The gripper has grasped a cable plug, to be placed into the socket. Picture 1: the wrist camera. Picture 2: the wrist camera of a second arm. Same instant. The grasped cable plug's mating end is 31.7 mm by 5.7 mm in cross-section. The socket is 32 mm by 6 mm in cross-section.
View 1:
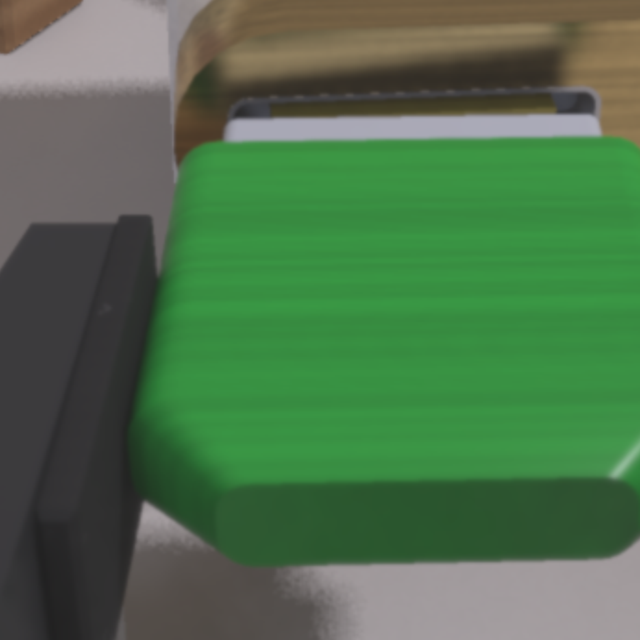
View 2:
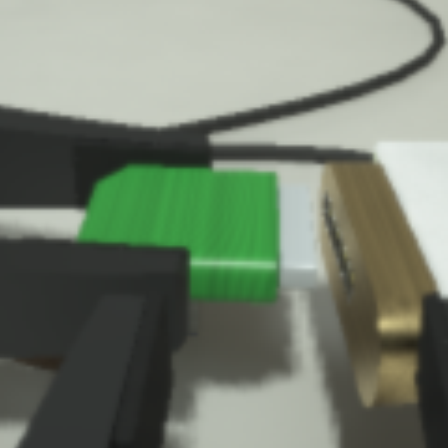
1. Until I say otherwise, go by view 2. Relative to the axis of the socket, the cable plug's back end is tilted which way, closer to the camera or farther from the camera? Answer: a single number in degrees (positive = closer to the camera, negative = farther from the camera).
-5
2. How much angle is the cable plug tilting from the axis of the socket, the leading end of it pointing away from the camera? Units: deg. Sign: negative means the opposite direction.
-5
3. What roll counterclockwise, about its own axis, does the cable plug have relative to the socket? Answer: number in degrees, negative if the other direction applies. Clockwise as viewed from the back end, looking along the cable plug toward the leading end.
2
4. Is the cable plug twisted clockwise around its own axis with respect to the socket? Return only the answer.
No
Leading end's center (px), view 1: [412, 143]
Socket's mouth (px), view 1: [416, 126]
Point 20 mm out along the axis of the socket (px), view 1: [448, 263]
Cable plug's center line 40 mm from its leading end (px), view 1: [426, 486]
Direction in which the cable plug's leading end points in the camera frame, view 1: [-0.03, -0.44, 0.90]
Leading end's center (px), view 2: [311, 233]
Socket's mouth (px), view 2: [336, 241]
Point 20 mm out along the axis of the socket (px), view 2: [232, 243]
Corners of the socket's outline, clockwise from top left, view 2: [325, 187], [353, 276], [350, 304], [322, 212]
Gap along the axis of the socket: 4.8 mm
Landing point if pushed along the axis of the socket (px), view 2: [336, 233]
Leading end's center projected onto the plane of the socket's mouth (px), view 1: [405, 114]
